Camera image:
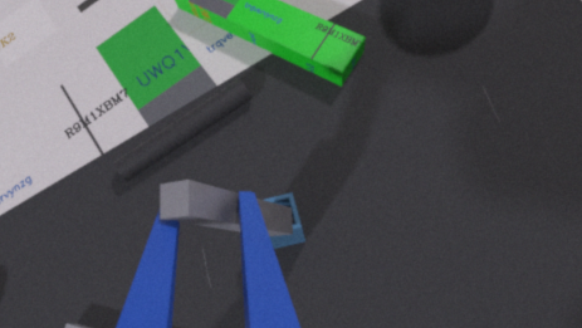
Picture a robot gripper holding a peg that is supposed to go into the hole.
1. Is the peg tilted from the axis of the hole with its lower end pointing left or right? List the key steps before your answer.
Lower end at [280, 222]
50 mm back along its center line: [207, 206]
If it were straight, that would be at [264, 189]
The difference has a component of 59.1 px left
At about 3.22 px/mm, that's 59.1 / 3.22 = 18.4 mm
Its rear end leans asin(18.4 / 50) = 22° that way, so its lower end points right
=> Right

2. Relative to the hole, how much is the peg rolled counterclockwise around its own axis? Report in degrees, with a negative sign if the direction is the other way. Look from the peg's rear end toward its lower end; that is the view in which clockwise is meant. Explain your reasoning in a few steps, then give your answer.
Across its lower end, its midline runs from [279, 209] to [281, 235]
Matched to the hole, that would run from [277, 209] to [283, 234]
So it's rolled about 12° clockwise
=> -12

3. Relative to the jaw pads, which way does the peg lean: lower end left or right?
Right

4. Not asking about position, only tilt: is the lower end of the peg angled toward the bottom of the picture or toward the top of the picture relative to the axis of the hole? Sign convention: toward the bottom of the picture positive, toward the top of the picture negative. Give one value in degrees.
-4

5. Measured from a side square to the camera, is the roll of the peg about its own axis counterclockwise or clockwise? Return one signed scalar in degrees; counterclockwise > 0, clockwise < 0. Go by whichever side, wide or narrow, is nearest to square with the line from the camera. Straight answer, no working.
16

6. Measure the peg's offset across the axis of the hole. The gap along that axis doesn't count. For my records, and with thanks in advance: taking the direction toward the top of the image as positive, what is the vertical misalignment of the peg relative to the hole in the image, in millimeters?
-4.2 mm

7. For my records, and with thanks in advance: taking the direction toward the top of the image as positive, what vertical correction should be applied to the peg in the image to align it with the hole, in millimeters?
+4.2 mm
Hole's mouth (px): [278, 213]
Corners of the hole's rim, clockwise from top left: [262, 204], [288, 198], [295, 223], [268, 229]
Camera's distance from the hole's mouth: 20.7 cm
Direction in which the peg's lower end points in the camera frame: [0.58, 0.20, 0.79]

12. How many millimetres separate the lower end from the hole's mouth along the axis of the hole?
Hard to tell from nearly end-on: probably 0 to 19 mm. A side view would settle it.
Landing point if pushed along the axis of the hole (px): [281, 224]
